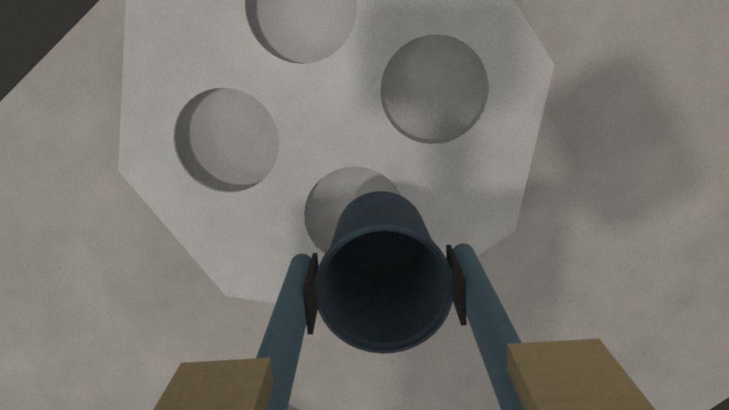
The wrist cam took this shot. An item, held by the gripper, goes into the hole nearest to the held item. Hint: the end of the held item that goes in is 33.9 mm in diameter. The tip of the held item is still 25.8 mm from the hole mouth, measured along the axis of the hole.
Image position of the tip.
(380, 234)

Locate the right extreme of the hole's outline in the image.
(405, 217)

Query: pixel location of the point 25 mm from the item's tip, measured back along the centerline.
(382, 257)

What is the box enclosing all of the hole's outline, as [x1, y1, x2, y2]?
[304, 166, 405, 264]

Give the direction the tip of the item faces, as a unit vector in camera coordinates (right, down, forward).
[0.01, -0.26, 0.97]

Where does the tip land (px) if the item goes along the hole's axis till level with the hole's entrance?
(379, 214)

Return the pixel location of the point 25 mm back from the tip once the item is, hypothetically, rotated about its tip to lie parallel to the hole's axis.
(382, 257)

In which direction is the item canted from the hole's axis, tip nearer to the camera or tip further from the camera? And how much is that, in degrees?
0.0°

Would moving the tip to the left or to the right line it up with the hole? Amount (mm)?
Left, 10.4 mm

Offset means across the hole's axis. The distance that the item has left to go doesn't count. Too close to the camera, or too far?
Too close.

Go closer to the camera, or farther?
Farther.

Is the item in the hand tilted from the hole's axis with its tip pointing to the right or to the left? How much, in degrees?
0.0°
